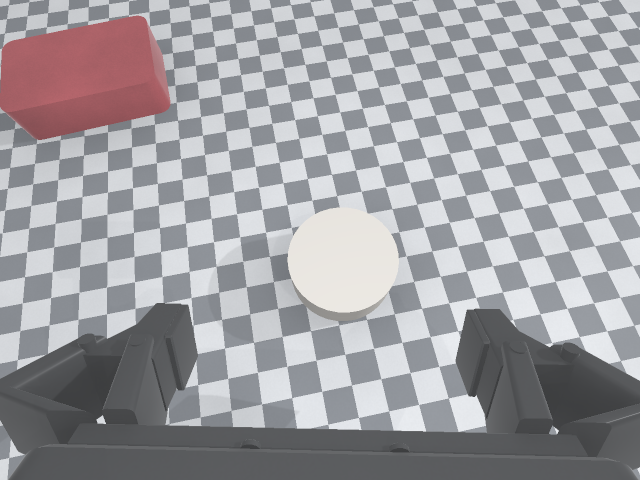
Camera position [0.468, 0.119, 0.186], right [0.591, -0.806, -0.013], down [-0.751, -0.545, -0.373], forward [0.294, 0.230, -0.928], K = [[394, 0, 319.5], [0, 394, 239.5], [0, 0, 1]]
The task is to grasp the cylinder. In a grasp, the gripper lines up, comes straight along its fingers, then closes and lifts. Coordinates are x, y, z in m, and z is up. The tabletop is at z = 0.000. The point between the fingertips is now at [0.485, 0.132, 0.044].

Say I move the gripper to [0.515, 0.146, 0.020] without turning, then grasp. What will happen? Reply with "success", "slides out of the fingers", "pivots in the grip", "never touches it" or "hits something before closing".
success

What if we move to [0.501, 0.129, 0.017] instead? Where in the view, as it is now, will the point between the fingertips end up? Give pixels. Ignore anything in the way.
[352, 316]

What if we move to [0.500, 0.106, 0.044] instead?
[409, 341]
